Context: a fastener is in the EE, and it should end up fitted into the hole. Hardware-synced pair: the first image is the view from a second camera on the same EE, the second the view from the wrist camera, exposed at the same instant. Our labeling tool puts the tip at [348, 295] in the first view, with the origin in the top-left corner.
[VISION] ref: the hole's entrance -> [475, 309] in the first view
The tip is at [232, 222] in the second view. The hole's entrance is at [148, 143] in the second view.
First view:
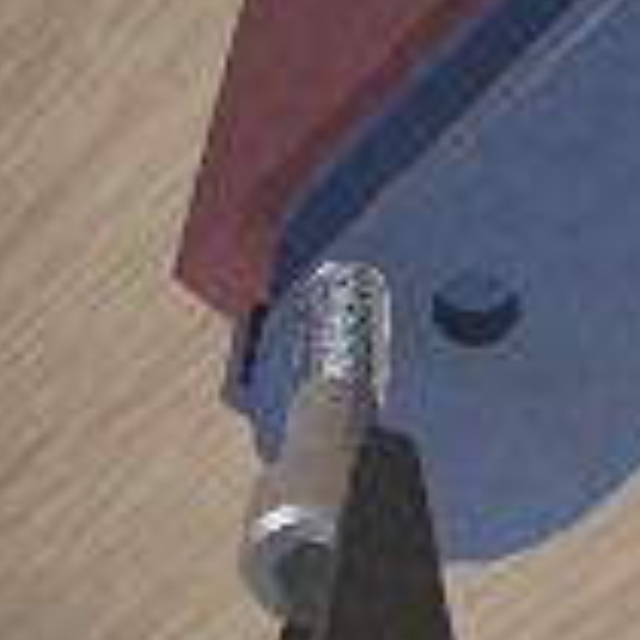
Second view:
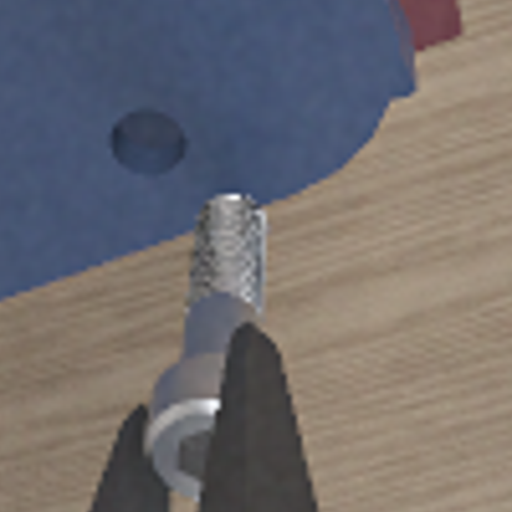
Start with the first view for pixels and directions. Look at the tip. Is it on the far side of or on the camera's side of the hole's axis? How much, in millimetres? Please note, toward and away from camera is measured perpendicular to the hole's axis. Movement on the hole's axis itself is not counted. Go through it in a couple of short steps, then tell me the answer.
The first view: tip at [348, 295], hole at [475, 309]
The second view: tip at [232, 222], hole at [148, 143]
Let g be the gap along the axis, d the offset away from the first view's camera, and s the offset to the right in the first view
s ≈ -11.8 mm
In the first view it looks -1.2 mm out along the axis: 0.54 g + 0.84 d + 0.05 s = -1.2
In the second view it looks 6.9 mm out along the axis: 0.51 g - 0.83 d - 0.24 s = 6.9
Solving: g = 3.3 mm, d = -2.9 mm
Answer: camera's side, 2.9 mm
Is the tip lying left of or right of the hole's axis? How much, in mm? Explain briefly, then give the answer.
Tip at [348, 295], hole at [475, 309]
Gap along the axis ≈ 3.3 mm
Pushed straight in, it lands at [350, 276]
Its miss has a component of 127.4 px left
Scale that way ≈ 10.83 px/mm
Offset = 127.4 / 10.83 = 11.8 mm
Answer: left, 11.8 mm
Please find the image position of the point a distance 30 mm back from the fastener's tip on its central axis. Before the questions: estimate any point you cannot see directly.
[326, 500]
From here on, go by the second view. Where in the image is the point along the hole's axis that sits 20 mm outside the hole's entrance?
[129, 245]
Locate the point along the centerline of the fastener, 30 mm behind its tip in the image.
[217, 395]
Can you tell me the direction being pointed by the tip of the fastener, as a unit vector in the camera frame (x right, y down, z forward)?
[0.00, -0.44, 0.90]
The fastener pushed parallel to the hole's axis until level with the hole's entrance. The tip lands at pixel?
[233, 206]
